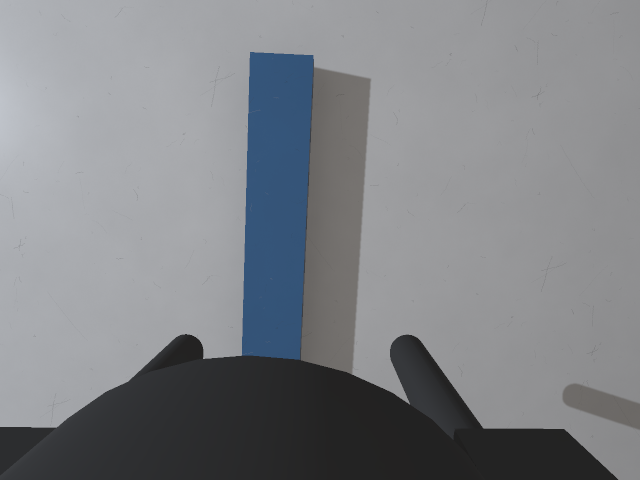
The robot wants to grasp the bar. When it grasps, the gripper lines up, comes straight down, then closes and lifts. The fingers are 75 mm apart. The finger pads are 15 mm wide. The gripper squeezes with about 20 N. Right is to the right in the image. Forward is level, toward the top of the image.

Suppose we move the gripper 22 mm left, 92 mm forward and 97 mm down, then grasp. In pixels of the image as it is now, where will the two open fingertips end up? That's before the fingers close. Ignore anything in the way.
(214, 152) and (329, 152)

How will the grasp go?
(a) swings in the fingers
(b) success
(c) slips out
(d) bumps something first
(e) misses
b
